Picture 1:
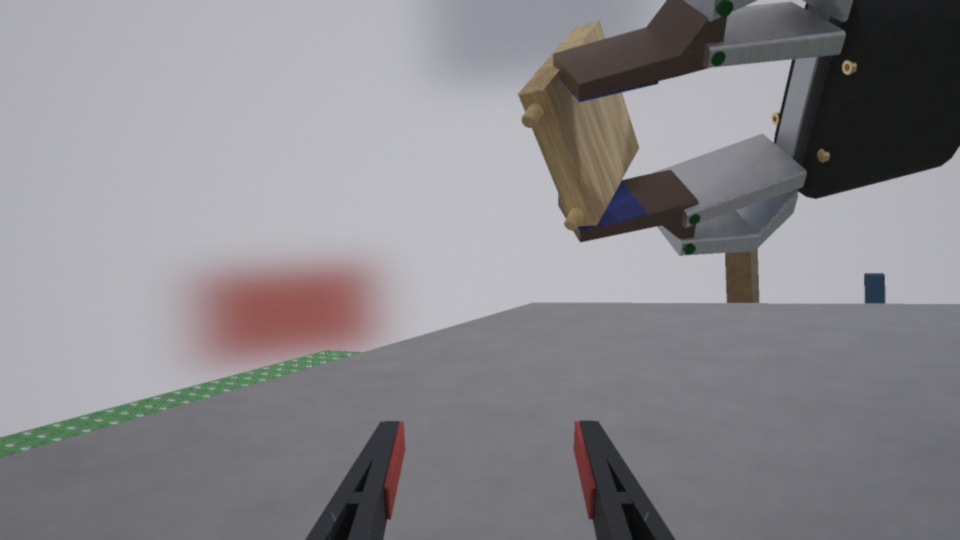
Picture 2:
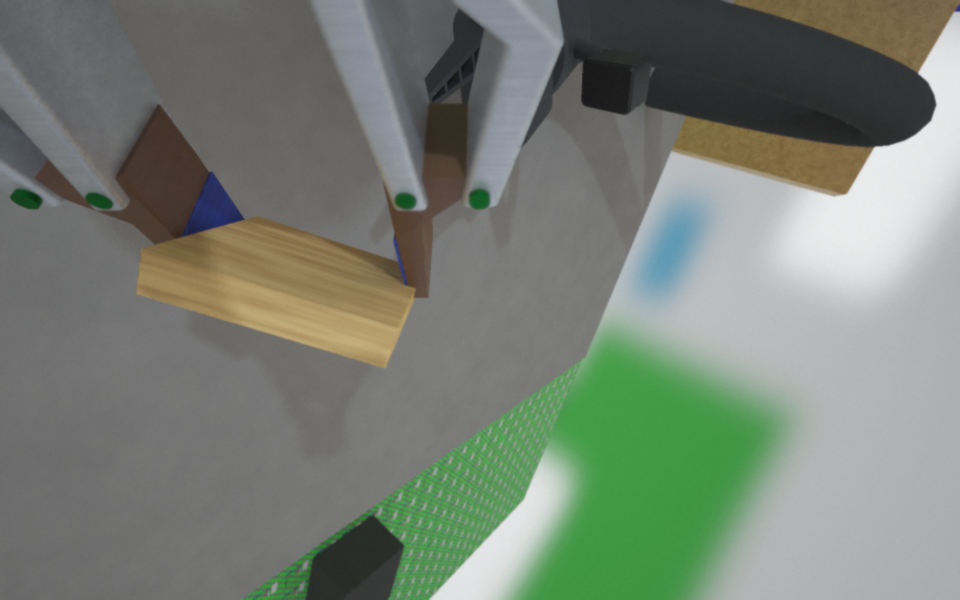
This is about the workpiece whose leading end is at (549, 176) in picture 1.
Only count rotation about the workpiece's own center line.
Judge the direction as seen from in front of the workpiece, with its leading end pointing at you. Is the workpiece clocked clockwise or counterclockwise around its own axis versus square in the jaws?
Counterclockwise

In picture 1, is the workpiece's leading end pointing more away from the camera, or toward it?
Toward

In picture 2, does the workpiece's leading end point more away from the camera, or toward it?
Away

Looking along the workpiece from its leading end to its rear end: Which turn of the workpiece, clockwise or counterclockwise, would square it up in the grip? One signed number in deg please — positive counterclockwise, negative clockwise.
-18.9

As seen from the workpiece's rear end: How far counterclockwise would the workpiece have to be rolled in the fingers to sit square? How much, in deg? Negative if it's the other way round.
18.9
